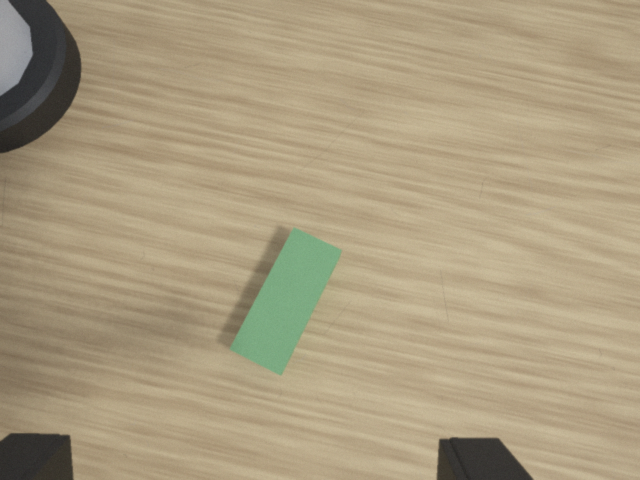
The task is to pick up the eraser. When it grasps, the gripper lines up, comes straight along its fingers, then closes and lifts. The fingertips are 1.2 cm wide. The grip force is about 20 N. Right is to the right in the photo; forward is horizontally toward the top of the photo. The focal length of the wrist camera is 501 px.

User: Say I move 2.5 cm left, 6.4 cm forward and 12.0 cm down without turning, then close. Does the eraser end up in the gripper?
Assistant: No
